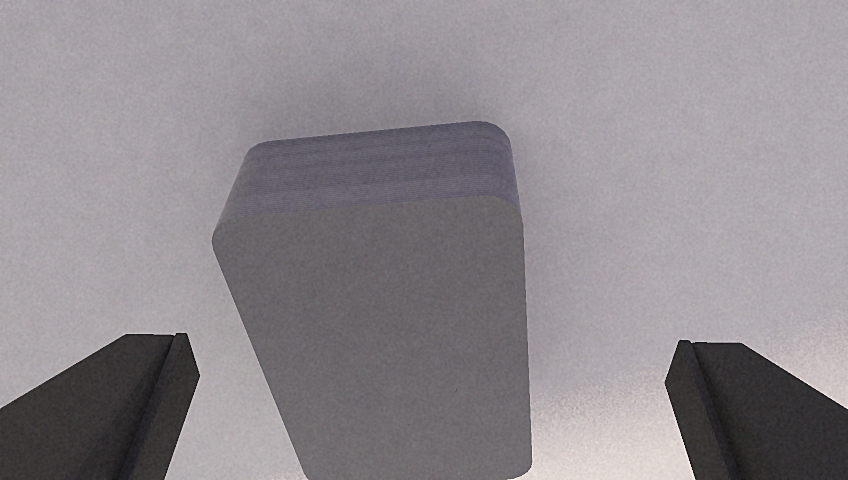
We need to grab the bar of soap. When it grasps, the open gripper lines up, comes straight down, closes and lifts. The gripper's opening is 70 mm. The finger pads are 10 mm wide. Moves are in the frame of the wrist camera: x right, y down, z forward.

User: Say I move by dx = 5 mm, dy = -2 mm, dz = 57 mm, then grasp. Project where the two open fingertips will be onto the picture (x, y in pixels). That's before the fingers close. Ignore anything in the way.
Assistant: (296, 304) and (601, 309)

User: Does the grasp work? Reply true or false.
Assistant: false

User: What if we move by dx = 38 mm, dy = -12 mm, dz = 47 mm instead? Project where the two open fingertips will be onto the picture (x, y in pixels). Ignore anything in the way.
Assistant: (444, 261) and (770, 265)

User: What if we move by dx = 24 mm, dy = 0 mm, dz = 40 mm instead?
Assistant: (376, 321) and (717, 326)

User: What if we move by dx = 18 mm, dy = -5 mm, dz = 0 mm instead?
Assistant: (316, 322) and (793, 329)

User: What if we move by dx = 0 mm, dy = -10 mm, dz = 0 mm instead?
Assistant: (194, 283) and (670, 290)
